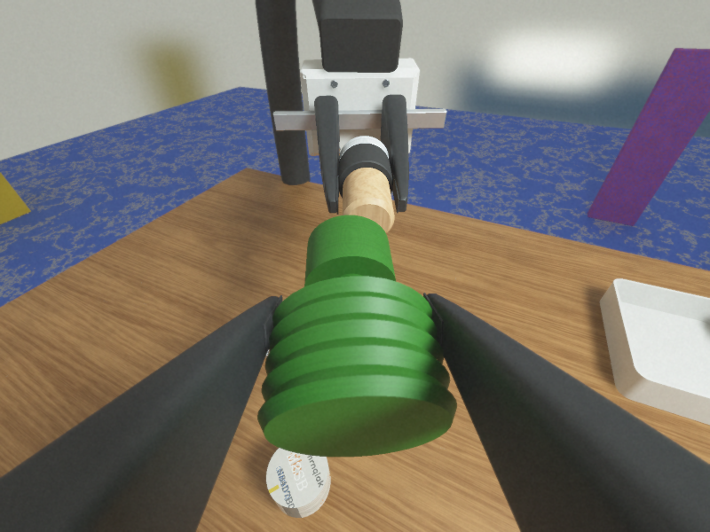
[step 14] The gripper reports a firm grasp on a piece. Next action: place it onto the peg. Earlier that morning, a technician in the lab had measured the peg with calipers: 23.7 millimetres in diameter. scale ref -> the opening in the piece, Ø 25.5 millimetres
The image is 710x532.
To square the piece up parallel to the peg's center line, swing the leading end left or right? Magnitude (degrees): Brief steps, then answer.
Leading end at (348, 247)
50 mm back along its center line: (355, 363)
If it were straight, that would be at (348, 362)
The difference has a component of 6.0 px right
At about 3.44 px/mm, that's 6.0 / 3.44 = 1.7 mm
Its back end leans asin(1.7 / 50) = 2° that way, so its leading end points left
Answer: Right, 2°

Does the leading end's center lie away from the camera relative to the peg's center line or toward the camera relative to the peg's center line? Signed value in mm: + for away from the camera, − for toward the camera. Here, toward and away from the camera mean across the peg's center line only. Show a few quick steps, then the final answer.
Leading end at (348, 247), peg at (368, 222)
Gap along the axis ≈ 19.3 mm
Pushed straight on, it lands at (348, 217)
Its miss has a component of 5.5 px toward the camera
Scale that way ≈ 1.8 px/mm
Offset = 5.5 / 1.8 = 3.1 mm
Answer: -3.1

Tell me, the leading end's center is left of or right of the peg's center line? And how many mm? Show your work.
Leading end at (348, 247), peg at (368, 222)
Gap along the axis ≈ 19.3 mm
Pushed straight on, it lands at (348, 217)
Its miss has a component of 20.2 px left
Scale that way ≈ 2.24 px/mm
Offset = 20.2 / 2.24 = 9.0 mm
Answer: Left, 9.0 mm

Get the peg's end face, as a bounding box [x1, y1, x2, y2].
[346, 204, 390, 239]

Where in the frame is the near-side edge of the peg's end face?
(368, 204)

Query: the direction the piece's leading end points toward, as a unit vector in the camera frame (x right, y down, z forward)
[-0.05, -0.72, 0.69]

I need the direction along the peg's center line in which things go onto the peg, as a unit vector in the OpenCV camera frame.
[-0.02, -0.71, 0.70]

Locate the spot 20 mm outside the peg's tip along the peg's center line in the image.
(370, 252)
